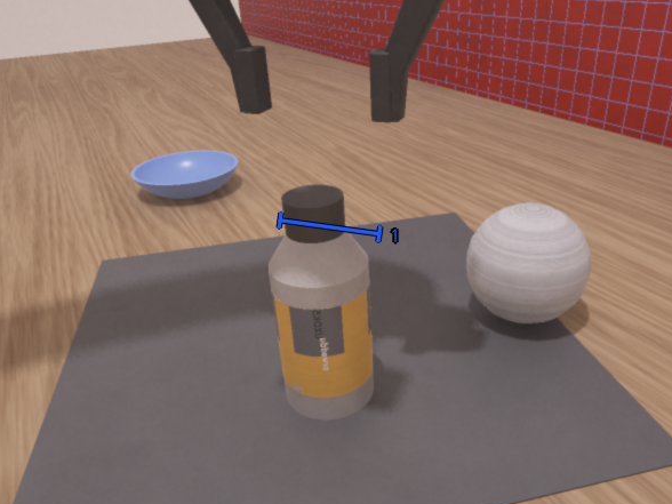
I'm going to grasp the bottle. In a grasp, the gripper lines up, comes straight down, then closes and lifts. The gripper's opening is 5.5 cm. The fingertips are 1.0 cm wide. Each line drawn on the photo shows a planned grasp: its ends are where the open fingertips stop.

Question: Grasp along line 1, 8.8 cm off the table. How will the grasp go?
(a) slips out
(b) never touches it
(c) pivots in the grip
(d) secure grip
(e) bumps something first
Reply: a
